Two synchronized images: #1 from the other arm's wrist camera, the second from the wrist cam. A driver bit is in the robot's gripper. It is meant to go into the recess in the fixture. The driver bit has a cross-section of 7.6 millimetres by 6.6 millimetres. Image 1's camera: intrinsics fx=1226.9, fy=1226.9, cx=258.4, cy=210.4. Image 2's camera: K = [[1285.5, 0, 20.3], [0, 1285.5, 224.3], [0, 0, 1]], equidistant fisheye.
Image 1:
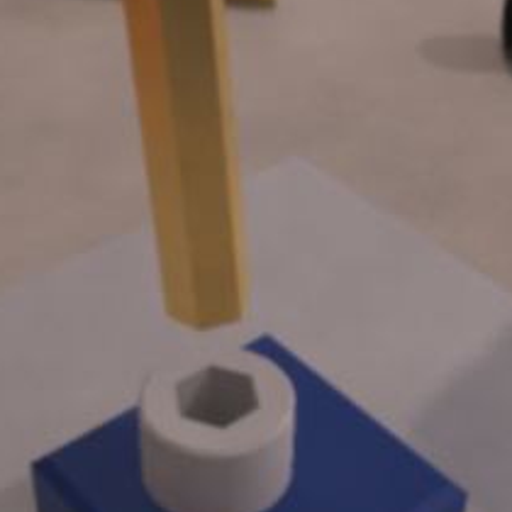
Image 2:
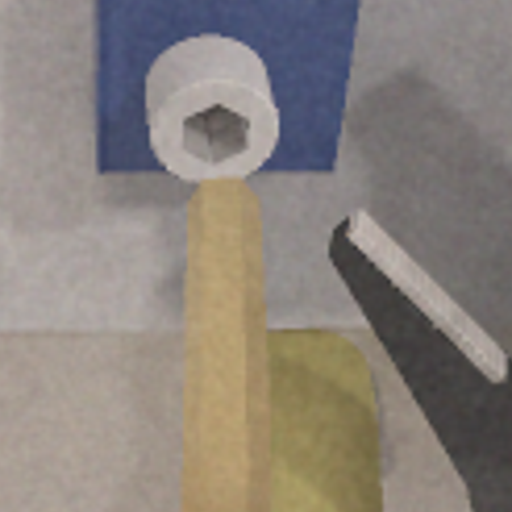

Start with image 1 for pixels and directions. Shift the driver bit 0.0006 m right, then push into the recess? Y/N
No. Tilt the driver bit's rear end 5° right and 3° toward the camera, pivoting on its leading end. Roll it 21° counterclockwise, as seen from its rear end. Then make that move, and guide it straight in.
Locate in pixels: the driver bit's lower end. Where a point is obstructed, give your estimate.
[209, 308]
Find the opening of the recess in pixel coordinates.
[216, 395]
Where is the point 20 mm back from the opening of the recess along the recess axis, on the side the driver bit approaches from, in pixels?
[215, 220]
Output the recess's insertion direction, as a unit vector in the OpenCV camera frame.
[-0.01, 0.81, 0.58]
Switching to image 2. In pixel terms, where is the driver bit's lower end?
[223, 199]
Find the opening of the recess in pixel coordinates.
[215, 135]
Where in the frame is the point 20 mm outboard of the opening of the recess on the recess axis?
[236, 254]
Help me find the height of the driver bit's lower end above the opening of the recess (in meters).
0.0106
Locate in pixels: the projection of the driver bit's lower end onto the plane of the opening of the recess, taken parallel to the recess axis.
[212, 138]
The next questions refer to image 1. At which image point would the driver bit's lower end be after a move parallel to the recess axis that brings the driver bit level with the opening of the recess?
[210, 396]
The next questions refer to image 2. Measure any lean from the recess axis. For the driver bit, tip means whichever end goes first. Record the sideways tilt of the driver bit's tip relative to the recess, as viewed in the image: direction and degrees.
Right, 6°
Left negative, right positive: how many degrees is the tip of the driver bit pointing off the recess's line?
6°
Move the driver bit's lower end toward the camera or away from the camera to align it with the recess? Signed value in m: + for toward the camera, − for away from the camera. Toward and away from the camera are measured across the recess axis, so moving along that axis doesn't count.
0.0005
